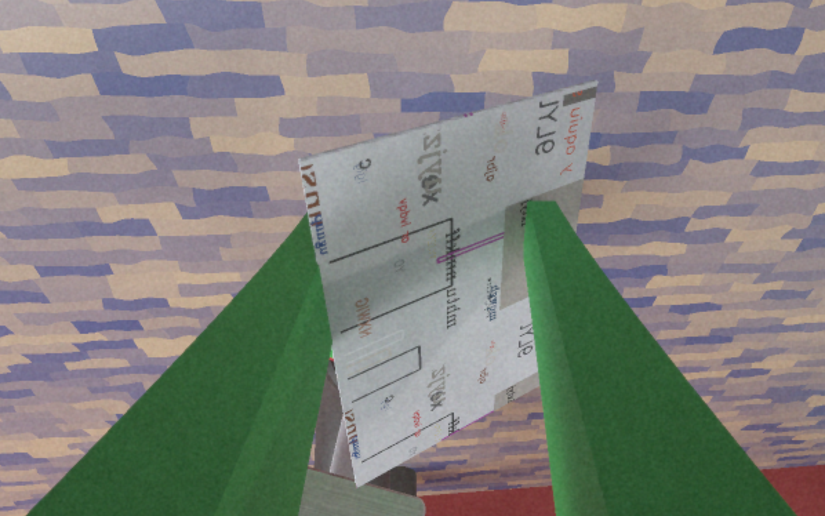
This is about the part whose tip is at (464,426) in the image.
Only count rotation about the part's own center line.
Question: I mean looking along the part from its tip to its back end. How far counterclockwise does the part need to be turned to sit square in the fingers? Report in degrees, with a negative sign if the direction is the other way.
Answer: 28

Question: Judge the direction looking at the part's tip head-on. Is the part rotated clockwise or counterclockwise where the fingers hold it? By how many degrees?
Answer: clockwise, 28°

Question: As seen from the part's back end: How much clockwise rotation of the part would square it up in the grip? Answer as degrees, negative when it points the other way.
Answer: 28

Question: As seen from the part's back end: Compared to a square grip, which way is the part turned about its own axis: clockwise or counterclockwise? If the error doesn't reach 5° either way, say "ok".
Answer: counterclockwise
